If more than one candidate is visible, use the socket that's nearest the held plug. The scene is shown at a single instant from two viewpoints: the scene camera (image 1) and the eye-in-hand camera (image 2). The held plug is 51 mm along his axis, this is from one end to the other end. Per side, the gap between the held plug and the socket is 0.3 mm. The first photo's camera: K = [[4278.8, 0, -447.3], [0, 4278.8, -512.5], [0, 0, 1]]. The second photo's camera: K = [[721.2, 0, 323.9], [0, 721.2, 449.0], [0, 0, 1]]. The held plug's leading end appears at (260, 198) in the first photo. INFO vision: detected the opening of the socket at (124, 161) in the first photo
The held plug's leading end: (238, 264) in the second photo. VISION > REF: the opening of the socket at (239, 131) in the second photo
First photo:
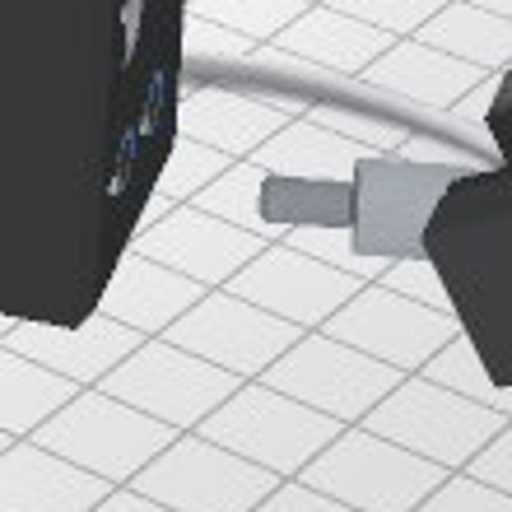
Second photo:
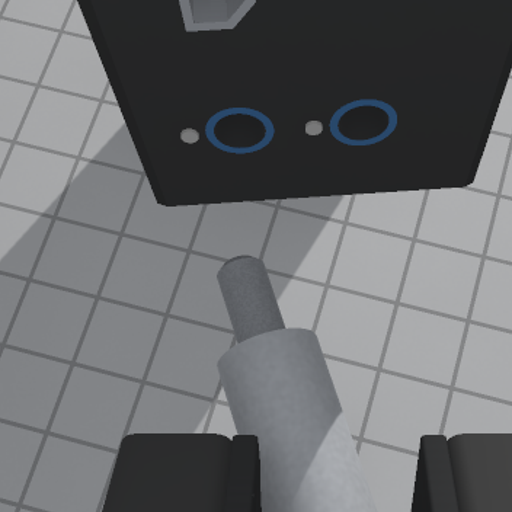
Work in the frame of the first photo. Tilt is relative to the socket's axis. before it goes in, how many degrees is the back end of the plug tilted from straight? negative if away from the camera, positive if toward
-12°
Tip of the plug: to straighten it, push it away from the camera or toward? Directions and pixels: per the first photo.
Away
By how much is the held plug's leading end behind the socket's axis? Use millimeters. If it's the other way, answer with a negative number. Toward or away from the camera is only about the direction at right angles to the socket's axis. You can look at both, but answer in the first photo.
-0.5
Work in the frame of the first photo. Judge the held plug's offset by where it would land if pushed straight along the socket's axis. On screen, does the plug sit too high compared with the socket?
No
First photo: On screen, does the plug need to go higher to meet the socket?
Yes
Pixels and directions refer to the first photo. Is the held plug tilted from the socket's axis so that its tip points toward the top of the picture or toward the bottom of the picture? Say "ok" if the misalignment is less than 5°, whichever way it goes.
down
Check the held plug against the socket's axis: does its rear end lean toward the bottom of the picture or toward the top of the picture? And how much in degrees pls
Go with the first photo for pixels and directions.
up, 7°
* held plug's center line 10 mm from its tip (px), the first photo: (346, 205)
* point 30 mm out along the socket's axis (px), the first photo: (375, 211)
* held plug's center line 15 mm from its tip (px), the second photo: (278, 386)
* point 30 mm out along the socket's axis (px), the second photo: (253, 375)
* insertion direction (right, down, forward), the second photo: [-0.07, -0.97, 0.24]
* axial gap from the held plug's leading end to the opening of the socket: 16.6 mm
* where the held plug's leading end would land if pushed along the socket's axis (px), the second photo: (232, 135)
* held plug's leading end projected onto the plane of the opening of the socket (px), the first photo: (122, 170)
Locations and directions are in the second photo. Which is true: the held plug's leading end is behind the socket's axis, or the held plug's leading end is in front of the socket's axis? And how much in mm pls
behind, 0.8 mm
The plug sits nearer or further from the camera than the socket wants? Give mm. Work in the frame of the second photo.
Further, 0.8 mm.
